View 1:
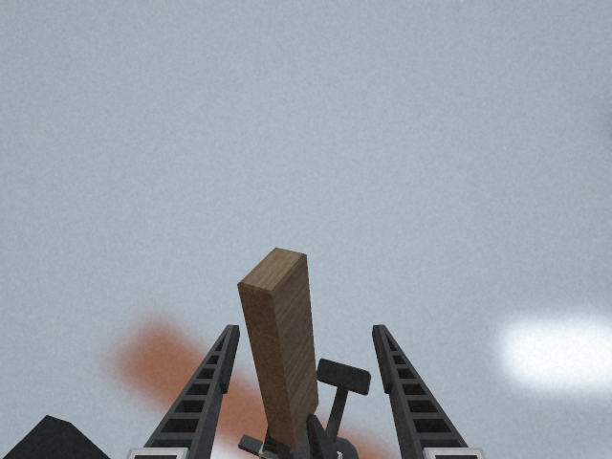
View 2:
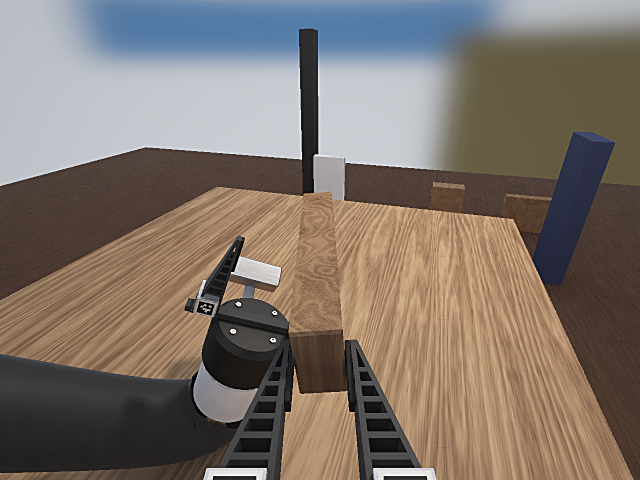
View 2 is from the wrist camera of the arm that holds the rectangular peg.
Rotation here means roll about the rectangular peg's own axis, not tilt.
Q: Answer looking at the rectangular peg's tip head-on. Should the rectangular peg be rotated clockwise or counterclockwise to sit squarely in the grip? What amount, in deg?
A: counterclockwise, 5°
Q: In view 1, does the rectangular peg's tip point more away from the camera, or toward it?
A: toward
